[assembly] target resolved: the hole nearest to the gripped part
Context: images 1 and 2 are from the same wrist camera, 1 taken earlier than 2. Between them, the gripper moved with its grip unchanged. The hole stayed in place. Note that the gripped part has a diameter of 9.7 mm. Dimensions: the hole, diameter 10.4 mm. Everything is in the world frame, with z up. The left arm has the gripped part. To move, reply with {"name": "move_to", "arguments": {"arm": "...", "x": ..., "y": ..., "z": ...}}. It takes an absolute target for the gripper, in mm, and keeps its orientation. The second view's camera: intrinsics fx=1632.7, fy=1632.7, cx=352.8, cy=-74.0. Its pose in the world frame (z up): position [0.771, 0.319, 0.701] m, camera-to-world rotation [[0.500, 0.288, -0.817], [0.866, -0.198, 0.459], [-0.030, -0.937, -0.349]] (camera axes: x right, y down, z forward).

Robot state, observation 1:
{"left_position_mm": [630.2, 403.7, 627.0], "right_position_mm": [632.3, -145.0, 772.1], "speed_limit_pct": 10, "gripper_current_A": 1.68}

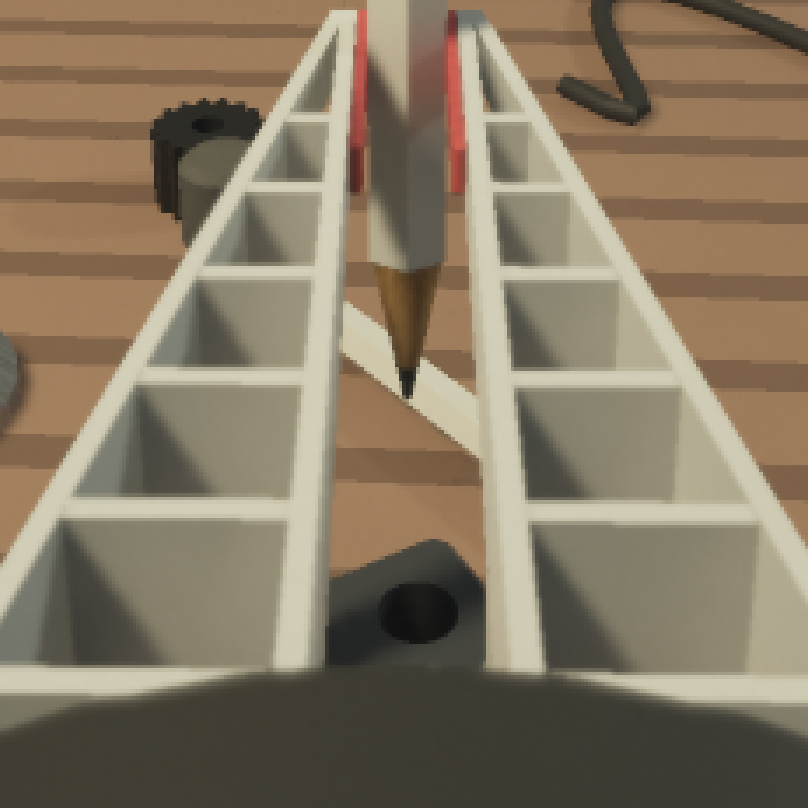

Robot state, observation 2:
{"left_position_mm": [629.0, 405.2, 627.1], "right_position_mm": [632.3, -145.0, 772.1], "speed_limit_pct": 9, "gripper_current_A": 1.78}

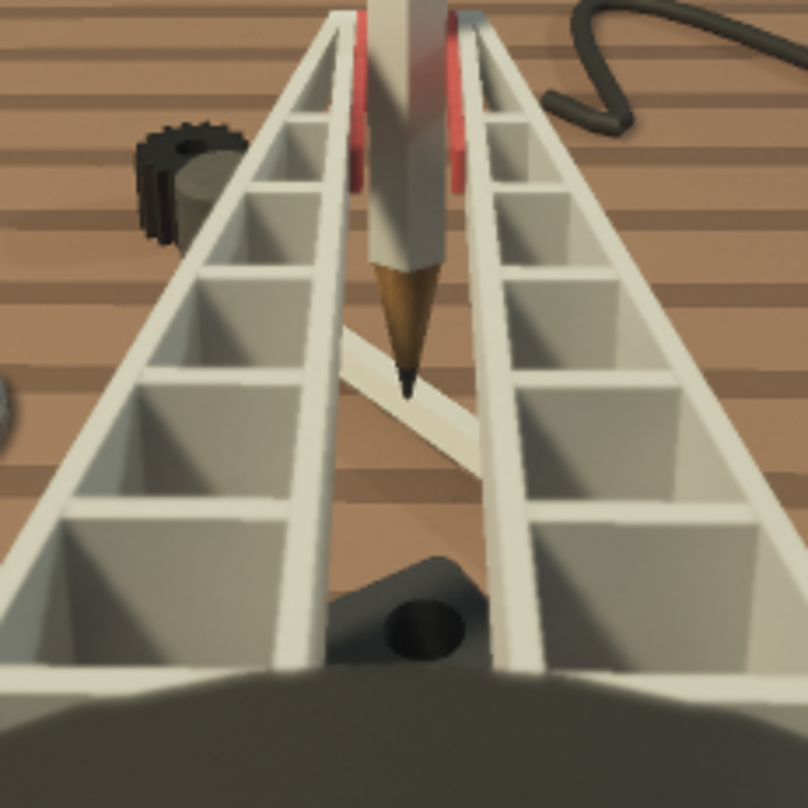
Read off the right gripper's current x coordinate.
632.3 mm
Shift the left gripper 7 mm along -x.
{"name": "move_to", "arguments": {"arm": "left", "x": 622.0, "y": 405.2, "z": 627.1}}
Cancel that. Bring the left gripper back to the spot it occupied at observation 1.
{"name": "move_to", "arguments": {"arm": "left", "x": 630.2, "y": 403.7, "z": 627.0}}
